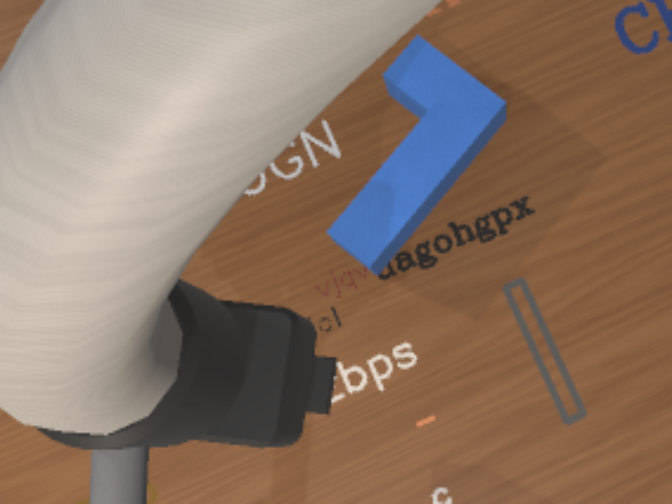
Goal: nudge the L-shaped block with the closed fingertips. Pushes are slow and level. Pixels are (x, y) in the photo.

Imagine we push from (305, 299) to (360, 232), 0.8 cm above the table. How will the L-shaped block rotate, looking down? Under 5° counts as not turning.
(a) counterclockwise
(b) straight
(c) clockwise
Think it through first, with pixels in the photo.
In the photo, it goes mostly up.
The center of mass is at (421, 153). Projected to the push's height, it's at (422, 157).
The push's line passes through the center of mass.
Pushing up, through the center of mass, slides it with almost no turn.
Answer: b
